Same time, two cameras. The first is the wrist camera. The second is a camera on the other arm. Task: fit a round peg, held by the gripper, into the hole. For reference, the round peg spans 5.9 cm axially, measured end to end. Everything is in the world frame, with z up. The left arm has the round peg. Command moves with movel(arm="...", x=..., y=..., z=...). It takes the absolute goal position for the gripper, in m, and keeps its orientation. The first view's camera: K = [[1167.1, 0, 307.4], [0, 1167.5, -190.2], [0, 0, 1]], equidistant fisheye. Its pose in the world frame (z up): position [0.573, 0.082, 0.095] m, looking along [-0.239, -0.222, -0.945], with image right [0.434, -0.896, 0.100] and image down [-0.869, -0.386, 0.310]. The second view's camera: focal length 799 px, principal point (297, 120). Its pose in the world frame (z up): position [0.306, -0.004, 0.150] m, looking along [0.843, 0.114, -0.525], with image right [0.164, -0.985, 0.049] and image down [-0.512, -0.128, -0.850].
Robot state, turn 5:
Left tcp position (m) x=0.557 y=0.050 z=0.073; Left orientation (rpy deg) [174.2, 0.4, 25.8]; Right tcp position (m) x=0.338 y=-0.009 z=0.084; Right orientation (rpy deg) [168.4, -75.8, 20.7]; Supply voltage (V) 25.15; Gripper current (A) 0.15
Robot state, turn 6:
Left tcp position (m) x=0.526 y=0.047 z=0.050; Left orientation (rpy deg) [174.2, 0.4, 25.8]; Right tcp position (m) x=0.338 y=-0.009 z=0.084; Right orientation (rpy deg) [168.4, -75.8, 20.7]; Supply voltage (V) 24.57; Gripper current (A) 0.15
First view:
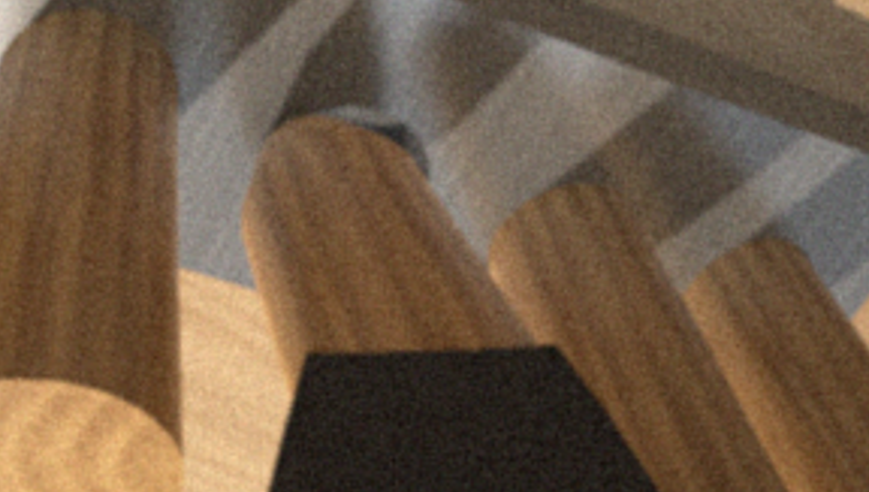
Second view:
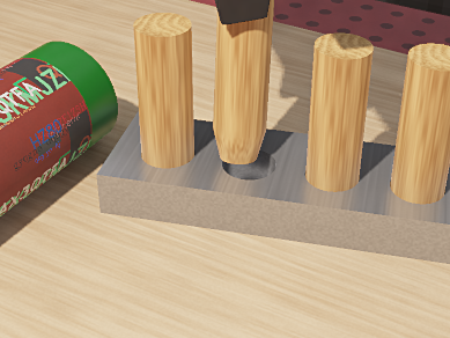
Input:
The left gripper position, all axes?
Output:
x=0.526 y=0.047 z=0.050
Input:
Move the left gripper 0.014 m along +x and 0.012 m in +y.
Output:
movel(arm="left", x=0.540, y=0.059, z=0.050)
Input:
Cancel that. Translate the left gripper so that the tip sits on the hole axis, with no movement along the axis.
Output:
movel(arm="left", x=0.525, y=0.043, z=0.050)
